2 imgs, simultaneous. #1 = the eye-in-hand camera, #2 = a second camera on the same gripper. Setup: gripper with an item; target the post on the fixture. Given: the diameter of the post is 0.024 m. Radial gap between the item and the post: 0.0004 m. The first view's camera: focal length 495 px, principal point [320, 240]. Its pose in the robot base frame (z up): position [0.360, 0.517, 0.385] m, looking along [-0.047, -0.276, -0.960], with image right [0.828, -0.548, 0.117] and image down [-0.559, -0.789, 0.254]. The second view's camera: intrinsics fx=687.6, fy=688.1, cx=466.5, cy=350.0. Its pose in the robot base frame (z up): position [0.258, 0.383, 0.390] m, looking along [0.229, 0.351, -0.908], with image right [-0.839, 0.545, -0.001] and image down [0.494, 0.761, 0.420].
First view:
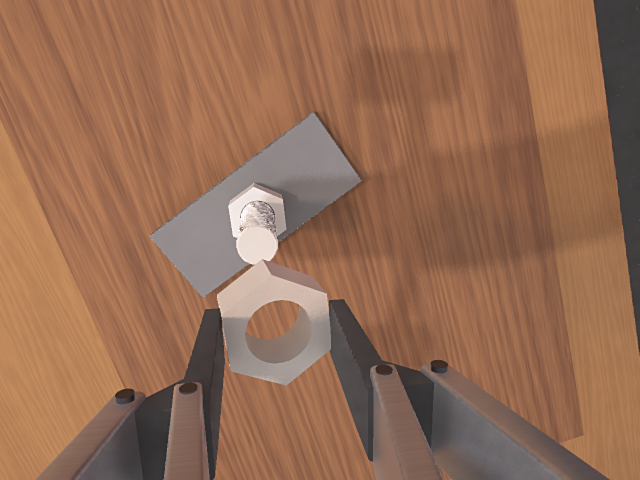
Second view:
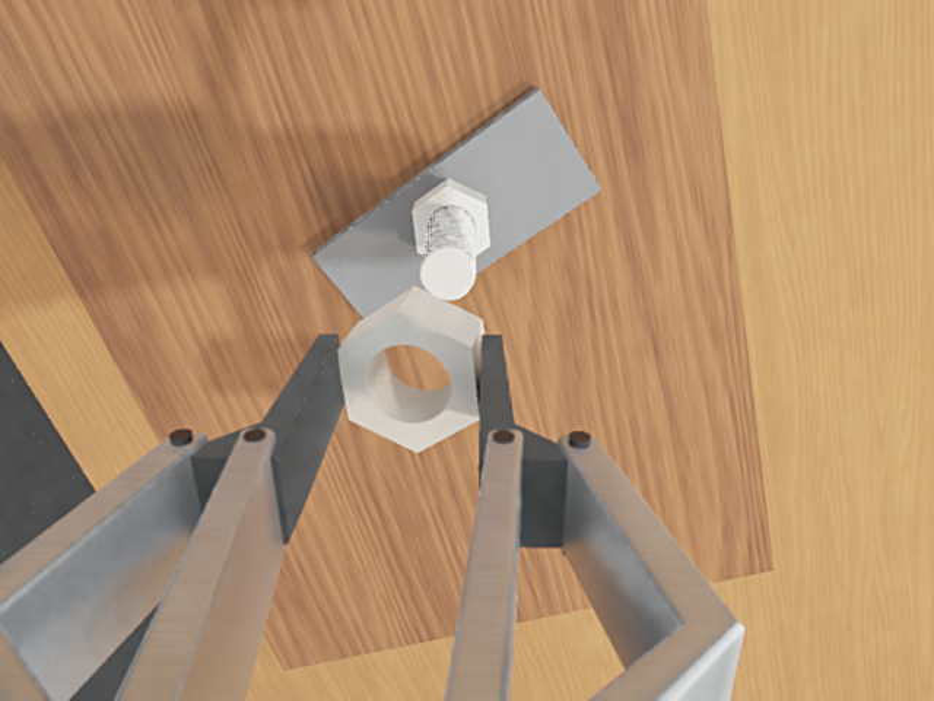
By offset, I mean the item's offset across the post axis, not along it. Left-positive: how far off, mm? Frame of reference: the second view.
5.4 mm
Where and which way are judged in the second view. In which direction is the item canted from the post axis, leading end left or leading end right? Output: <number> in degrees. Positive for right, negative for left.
9
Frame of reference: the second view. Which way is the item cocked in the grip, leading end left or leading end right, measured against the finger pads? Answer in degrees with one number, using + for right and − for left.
8
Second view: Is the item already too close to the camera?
Yes
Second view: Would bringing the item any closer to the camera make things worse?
Yes
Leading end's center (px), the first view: [269, 310]
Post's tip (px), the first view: [257, 245]
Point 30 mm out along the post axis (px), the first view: [257, 261]
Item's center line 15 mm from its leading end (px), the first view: [276, 326]
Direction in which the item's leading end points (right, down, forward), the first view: [-0.27, -0.24, 0.93]
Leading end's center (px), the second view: [423, 354]
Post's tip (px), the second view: [447, 274]
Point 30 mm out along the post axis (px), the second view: [445, 300]
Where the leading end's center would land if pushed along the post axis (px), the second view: [435, 267]
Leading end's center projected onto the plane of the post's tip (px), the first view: [266, 251]
